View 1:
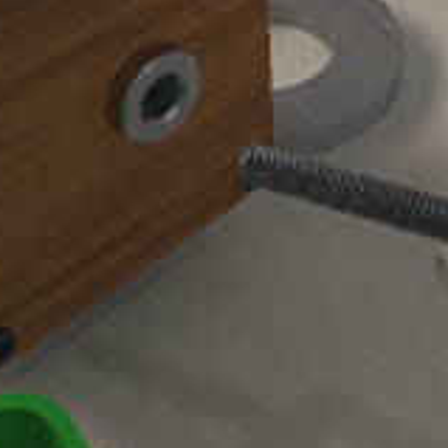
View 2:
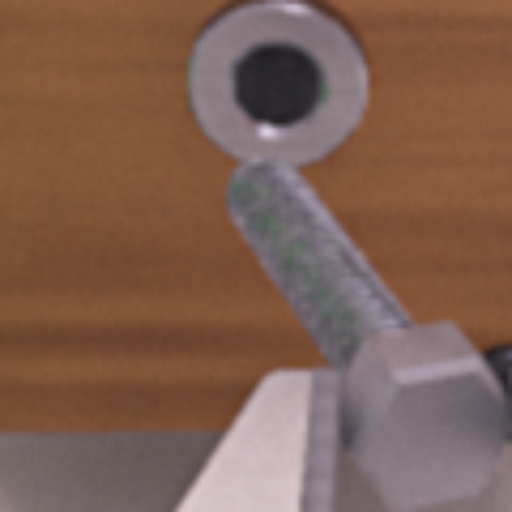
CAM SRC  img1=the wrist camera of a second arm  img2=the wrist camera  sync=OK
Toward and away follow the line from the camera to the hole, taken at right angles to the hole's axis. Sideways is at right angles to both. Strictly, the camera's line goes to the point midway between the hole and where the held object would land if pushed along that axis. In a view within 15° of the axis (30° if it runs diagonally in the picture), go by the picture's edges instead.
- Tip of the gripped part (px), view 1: [247, 162]
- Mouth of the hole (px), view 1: [163, 99]
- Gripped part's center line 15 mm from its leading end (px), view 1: [346, 191]
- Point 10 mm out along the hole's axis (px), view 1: [209, 131]
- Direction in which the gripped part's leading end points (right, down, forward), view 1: [-0.90, -0.21, 0.39]
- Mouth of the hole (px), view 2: [276, 89]
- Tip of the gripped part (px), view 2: [263, 191]
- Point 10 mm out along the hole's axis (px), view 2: [269, 138]
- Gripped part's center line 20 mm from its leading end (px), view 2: [342, 302]
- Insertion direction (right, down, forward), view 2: [-0.01, -0.33, 0.94]
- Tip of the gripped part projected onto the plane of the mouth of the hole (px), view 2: [277, 98]
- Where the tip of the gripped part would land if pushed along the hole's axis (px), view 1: [163, 103]
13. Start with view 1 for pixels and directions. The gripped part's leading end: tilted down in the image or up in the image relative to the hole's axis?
Down
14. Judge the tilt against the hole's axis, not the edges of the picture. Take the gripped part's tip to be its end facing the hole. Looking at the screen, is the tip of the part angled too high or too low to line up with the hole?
Too low
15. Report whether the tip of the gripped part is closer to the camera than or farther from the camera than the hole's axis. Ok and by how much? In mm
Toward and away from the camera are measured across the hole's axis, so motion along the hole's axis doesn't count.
0.7 mm farther
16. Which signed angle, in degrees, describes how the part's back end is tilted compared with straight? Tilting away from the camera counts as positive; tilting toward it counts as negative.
+10°
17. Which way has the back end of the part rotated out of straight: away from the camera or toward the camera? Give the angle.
Away from the camera, 10°
